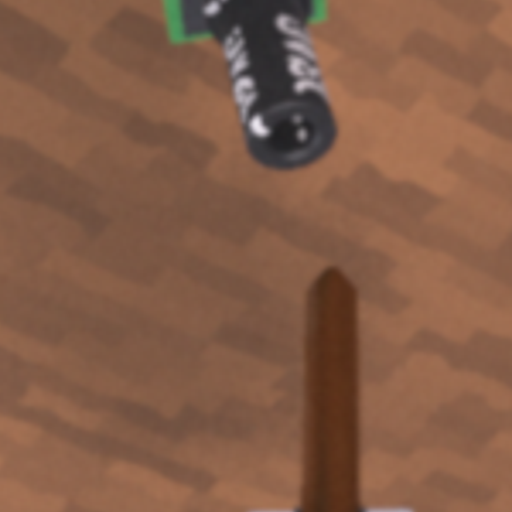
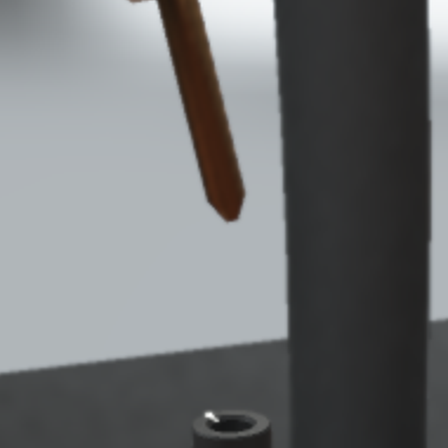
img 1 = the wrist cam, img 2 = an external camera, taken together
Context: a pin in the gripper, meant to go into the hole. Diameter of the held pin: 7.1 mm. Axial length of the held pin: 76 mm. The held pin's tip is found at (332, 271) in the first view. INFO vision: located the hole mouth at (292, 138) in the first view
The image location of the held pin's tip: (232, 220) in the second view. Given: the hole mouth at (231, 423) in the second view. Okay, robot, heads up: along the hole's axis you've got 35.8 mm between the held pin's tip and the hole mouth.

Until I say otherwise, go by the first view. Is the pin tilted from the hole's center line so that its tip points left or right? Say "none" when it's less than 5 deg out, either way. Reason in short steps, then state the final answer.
Tip at (332, 271)
30 mm back along its center line: (331, 453)
If it were straight, that would be at (381, 446)
The difference has a component of 50.6 px left
At about 8.26 px/mm, that's 50.6 / 8.26 = 6.1 mm
Its tail end leans asin(6.1 / 30) = 12° that way, so its tip points right
Answer: right
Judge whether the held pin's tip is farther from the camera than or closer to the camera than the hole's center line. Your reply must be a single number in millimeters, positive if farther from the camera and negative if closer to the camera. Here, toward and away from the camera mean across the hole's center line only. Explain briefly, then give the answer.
The first view: tip at (332, 271), hole at (292, 138)
The second view: tip at (232, 220), hole at (231, 423)
Let g be the gap along the axis, d the offset away from the first view's camera, and s the offset to the right in the first view
s ≈ 0.5 mm
In the first view it looks 19.1 mm out along the axis: 0.69 g + 0.72 d = 19.1
In the second view it looks 36.2 mm out along the axis: 0.93 g - 0.35 d - 0.05 s = 36.2
Solving: g = 36.0 mm, d = -7.9 mm
Answer: -7.9
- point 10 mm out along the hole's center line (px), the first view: (303, 182)
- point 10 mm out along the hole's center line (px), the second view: (228, 371)
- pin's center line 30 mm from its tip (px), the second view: (190, 49)
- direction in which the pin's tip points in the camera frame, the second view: [0.18, 0.90, 0.39]
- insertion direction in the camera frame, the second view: [-0.03, 0.91, 0.41]
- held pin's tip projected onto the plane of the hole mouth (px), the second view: (239, 408)
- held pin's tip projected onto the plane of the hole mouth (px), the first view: (285, 102)
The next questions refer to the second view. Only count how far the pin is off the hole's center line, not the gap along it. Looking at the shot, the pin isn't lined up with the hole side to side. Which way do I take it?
Left
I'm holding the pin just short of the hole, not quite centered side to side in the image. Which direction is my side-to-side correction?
Leftward.
